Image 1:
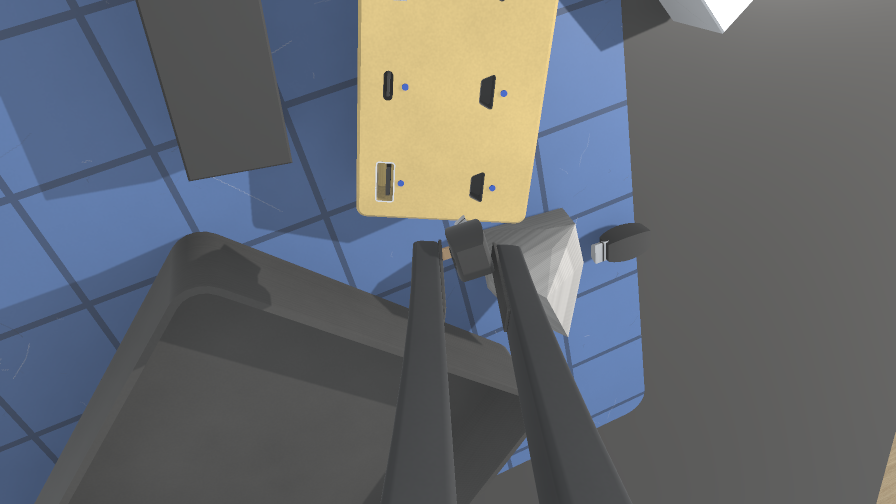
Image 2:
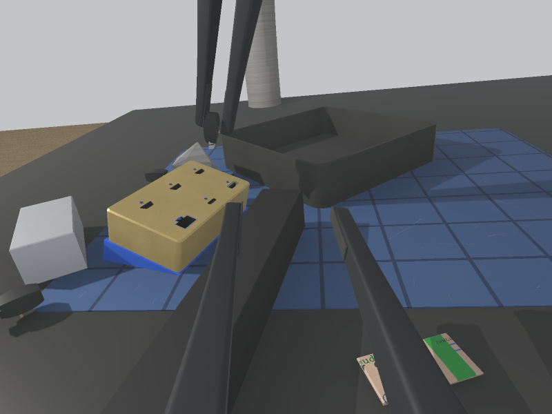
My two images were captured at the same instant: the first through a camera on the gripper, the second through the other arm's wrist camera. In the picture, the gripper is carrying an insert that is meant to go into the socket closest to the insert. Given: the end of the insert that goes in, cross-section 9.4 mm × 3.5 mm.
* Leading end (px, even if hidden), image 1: [462, 231]
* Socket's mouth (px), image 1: [476, 187]
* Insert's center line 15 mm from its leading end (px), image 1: [469, 248]
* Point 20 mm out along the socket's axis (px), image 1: [483, 214]
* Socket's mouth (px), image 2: [200, 171]
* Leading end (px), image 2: [212, 146]
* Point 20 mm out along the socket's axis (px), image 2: [202, 147]
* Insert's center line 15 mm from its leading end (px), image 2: [212, 128]
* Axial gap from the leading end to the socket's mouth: 21 mm
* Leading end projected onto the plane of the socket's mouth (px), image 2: [209, 171]
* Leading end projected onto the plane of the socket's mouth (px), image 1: [458, 200]
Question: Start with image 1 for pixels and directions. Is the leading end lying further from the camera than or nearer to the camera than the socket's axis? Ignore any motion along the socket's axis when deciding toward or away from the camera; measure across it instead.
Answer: Further
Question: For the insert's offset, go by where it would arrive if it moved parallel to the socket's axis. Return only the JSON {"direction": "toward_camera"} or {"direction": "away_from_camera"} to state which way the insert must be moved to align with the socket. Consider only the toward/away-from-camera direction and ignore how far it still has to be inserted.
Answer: {"direction": "toward_camera"}
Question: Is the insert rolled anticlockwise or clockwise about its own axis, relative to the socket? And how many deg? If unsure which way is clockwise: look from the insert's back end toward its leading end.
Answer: Anticlockwise, 21.0°
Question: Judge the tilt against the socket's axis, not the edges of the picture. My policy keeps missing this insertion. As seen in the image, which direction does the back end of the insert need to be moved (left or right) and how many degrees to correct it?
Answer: Left, 3.8 degrees
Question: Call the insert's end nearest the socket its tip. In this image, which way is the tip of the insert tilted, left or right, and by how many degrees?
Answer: Left, 3.8 degrees
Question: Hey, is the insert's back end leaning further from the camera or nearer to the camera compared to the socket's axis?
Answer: Nearer
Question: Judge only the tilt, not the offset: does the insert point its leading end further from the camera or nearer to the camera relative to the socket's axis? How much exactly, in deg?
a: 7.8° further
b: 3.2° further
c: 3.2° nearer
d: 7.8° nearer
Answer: a
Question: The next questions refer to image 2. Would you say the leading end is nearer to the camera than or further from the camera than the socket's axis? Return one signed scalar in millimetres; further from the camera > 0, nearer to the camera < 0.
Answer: 2
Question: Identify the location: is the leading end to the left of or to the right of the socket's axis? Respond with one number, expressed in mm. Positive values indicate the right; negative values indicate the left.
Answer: 7
